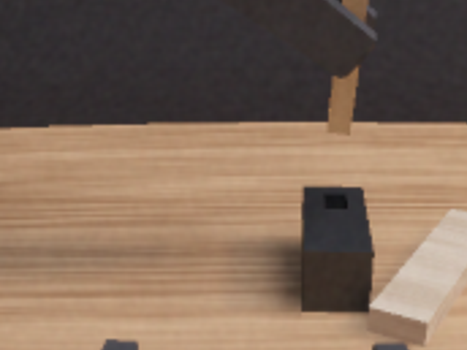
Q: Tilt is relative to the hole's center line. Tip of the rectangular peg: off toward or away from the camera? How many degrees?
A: Away, 9°
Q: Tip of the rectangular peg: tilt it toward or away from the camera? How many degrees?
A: Toward, 9°
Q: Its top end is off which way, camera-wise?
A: Toward the camera.
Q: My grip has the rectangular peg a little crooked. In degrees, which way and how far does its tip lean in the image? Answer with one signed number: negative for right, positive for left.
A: 5°
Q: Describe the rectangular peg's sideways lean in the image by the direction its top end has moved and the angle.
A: Right, 5°
